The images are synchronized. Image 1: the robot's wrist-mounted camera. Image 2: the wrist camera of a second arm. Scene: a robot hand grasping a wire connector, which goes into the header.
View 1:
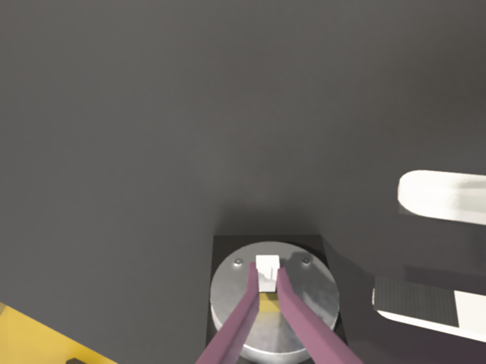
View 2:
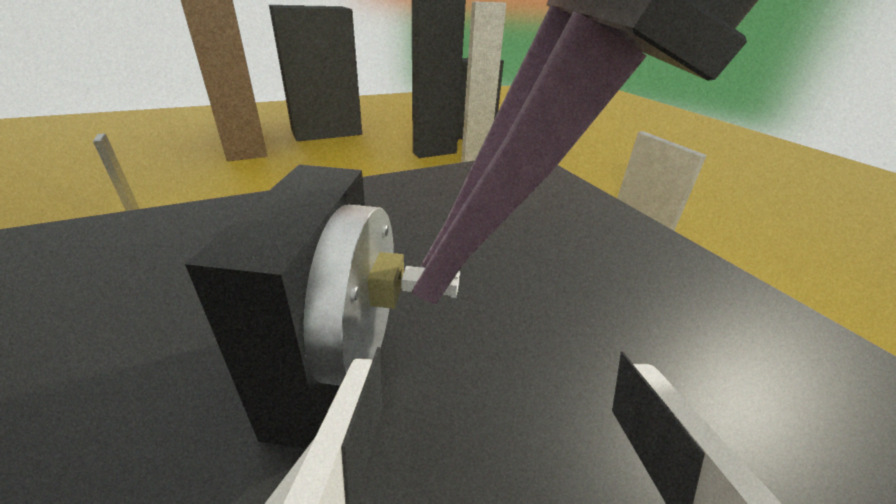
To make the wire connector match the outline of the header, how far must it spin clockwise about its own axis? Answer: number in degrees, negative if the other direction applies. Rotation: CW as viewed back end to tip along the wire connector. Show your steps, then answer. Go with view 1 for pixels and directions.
Across its tip, its midline runs from (257, 287) to (274, 287)
Matched to the header, that would run from (257, 287) to (274, 286)
So it's rolled about 1° clockwise
Answer: -1
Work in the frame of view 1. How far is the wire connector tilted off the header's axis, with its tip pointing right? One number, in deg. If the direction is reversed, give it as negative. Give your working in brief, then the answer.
Tip at (265, 287)
20 mm back along its center line: (267, 262)
If it were straight, that would be at (267, 262)
The difference has a component of 0.2 px right
At about 2.1 px/mm, that's 0.2 / 2.1 = 0.1 mm
Its back end leans asin(0.1 / 20) = 0° that way
Answer: 0
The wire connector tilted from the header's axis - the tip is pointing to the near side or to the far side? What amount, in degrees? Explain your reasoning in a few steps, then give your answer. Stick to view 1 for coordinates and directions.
Tip at (265, 287)
20 mm back along its center line: (267, 262)
If it were straight, that would be at (267, 262)
The difference has a component of 0.7 px to the near side
At about 1.68 px/mm, that's 0.7 / 1.68 = 0.4 mm
Its back end leans asin(0.4 / 20) = 1° that way, so its tip points to the far side
Answer: far side, 1°
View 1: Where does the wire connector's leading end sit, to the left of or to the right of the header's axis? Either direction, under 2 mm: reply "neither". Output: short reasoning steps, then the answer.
Tip at (265, 287), header at (268, 288)
Gap along the axis ≈ 1.6 mm
Pushed straight in, it lands at (265, 288)
Its miss has a component of 2.8 px left
Scale that way ≈ 1.94 px/mm
Offset = 2.8 / 1.94 = 1.4 mm
Answer: neither
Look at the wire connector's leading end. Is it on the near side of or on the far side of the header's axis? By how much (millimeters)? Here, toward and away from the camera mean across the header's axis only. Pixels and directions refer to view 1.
near side, 0.7 mm
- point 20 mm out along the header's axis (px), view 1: (270, 263)
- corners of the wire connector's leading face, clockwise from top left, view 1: (256, 282), (274, 282), (274, 291), (257, 291)
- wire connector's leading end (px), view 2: (403, 278)
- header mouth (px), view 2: (399, 281)
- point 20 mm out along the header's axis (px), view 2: (449, 286)
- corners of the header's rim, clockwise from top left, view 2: (401, 268), (401, 279), (396, 294), (396, 282)
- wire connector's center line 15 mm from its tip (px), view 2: (441, 281)
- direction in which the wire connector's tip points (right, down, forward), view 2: [-0.99, -0.09, 0.09]
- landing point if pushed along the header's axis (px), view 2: (399, 277)
